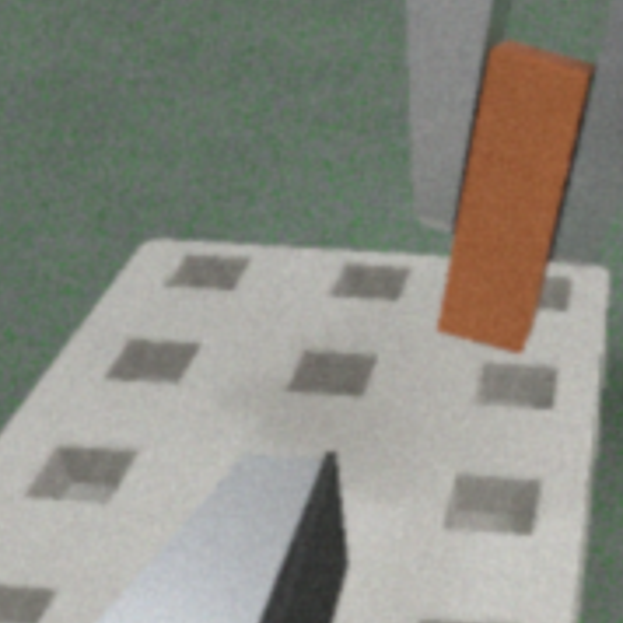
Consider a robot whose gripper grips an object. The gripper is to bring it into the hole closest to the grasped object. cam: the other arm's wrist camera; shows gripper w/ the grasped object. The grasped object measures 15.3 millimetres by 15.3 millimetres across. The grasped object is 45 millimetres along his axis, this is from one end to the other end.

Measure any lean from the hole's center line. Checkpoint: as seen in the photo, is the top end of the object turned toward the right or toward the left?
right
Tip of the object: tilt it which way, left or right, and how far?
13° to the right
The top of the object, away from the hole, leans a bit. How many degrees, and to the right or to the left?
13° to the right
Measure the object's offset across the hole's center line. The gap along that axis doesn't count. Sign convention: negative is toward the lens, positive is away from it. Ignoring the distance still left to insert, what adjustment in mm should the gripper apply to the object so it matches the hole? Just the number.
2.9
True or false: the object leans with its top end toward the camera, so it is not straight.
False
